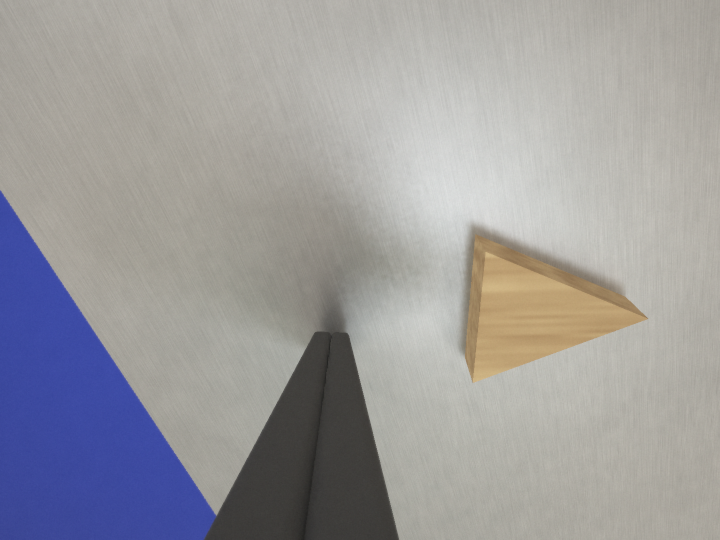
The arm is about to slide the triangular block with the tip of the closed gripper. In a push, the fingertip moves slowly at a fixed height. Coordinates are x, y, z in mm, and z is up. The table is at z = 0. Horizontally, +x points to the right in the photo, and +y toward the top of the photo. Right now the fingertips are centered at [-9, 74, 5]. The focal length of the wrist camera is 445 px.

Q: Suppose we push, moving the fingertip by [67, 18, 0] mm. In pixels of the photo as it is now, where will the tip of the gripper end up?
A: [513, 308]

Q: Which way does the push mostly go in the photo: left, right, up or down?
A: right

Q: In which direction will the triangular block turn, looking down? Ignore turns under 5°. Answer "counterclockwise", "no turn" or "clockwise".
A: no turn

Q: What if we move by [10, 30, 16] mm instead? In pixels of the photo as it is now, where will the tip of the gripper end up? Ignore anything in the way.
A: [356, 301]

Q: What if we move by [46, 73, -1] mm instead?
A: [474, 155]
